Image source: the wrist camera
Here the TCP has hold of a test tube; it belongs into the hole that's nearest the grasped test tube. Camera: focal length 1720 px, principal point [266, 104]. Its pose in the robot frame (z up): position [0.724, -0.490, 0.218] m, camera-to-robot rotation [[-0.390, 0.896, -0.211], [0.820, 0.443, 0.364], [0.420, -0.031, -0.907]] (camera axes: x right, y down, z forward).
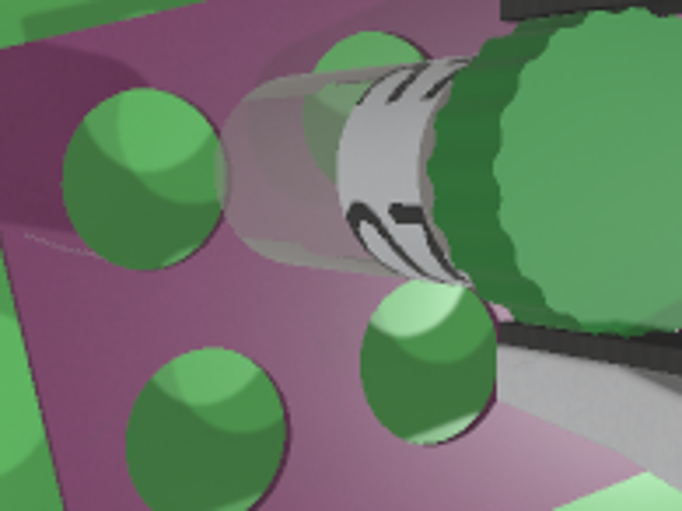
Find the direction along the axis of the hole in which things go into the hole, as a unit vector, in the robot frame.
[0.00, 0.00, -1.00]
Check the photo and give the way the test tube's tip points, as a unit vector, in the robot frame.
[0.00, 0.00, -1.00]
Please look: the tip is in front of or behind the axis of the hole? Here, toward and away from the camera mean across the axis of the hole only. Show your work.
Tip at [297, 169], hole at [149, 179]
Gap along the axis ≈ 20.3 mm
Pushed straight in, it lands at [223, 169]
Its miss has a component of 74.5 px away from the viewer
Scale that way ≈ 7.75 px/mm
Offset = 74.5 / 7.75 = 9.6 mm
Answer: Behind
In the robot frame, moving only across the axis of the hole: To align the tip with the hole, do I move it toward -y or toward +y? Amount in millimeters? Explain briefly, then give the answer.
Move toward the bottom of the picture ≈ 1.4 mm, along [0.91, 0.41, 0.00]
Move away from the viewer ≈ -9.6 mm, along [-0.41, 0.91, 0.00]
y: 1.4 × 0.41 + -9.6 × 0.91 = -8.2 mm
Answer: 8.2 mm -y
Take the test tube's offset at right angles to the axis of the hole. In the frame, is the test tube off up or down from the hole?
up
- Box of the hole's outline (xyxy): [62, 88, 232, 270]
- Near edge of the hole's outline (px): [62, 178]
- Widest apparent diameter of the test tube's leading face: 170 px
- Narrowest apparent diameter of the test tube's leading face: 152 px
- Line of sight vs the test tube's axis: 26°
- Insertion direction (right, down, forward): [-0.42, 0.03, 0.91]
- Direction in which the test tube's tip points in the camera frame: [-0.42, 0.03, 0.91]
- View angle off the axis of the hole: 21°
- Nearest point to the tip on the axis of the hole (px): [216, 181]
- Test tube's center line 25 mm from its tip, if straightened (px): [409, 170]
